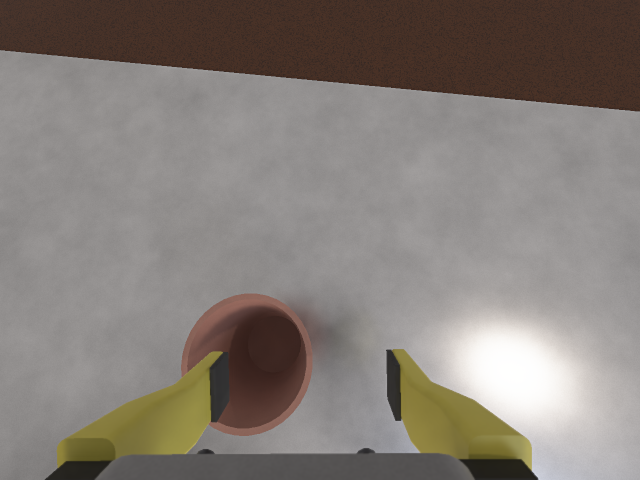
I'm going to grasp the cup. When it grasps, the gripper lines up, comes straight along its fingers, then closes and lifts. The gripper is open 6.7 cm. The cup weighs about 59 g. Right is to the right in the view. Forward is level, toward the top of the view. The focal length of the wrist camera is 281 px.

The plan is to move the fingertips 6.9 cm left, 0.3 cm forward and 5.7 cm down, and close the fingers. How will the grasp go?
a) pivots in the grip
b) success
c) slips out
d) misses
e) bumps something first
b

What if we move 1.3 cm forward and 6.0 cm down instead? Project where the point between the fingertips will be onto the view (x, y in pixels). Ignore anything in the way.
(314, 331)

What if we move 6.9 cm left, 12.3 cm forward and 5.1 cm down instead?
(218, 171)

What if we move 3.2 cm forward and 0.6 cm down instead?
(309, 297)

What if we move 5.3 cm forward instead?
(308, 252)

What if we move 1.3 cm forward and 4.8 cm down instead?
(313, 333)

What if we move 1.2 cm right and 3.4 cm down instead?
(333, 360)

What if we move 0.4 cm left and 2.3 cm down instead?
(302, 364)

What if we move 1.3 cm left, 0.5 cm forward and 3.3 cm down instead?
(287, 351)
